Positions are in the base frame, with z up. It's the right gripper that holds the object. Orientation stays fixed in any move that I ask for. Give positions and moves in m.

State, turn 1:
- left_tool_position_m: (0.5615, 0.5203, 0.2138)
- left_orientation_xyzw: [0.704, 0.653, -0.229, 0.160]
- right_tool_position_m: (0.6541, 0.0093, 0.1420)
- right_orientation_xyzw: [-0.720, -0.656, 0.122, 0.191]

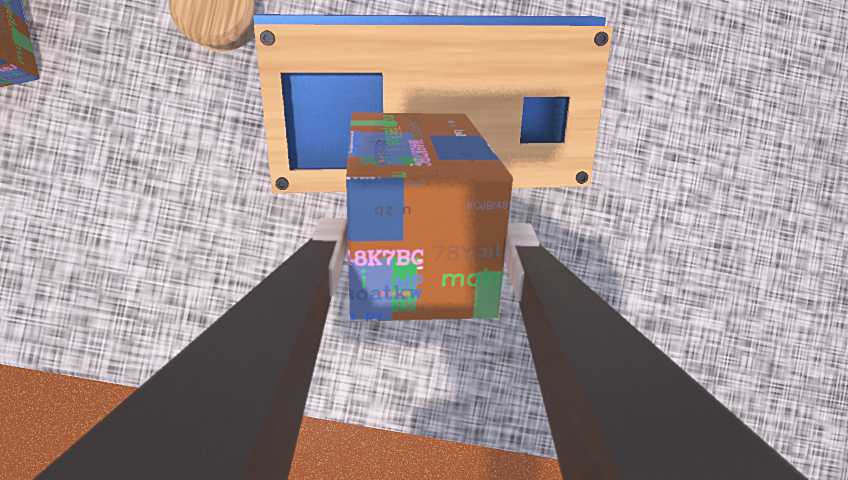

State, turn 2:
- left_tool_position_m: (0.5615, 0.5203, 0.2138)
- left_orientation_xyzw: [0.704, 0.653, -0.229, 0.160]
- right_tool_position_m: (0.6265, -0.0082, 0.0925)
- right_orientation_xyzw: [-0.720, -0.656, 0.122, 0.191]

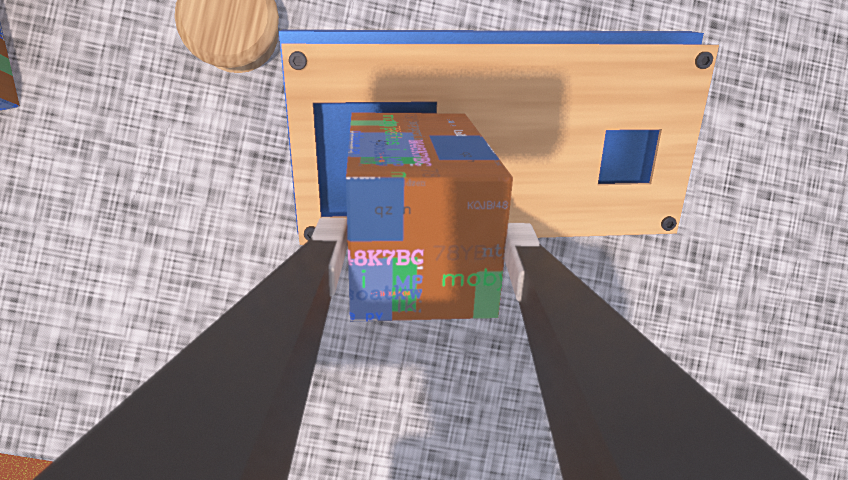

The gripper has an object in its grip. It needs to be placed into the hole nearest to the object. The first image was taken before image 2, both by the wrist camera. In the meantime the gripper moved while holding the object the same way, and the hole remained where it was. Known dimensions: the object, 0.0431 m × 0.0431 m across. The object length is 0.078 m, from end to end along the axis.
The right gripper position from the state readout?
(0.6265, -0.0082, 0.0925)
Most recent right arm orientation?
[-0.720, -0.656, 0.122, 0.191]
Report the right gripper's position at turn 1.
(0.6541, 0.0093, 0.1420)
